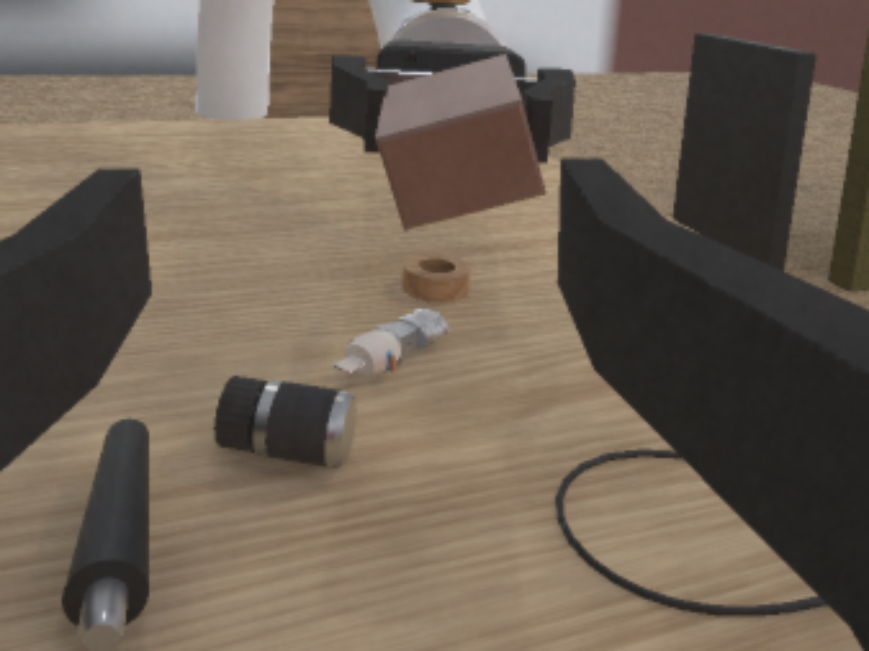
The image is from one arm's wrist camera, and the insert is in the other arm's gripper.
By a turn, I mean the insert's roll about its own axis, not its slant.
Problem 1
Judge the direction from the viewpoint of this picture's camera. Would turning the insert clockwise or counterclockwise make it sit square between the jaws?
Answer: clockwise
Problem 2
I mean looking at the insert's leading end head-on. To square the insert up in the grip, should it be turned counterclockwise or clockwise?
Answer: clockwise
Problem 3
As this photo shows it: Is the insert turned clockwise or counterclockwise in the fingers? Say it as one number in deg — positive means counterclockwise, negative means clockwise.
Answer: 19.2
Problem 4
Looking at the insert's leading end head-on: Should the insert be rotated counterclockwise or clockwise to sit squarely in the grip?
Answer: clockwise
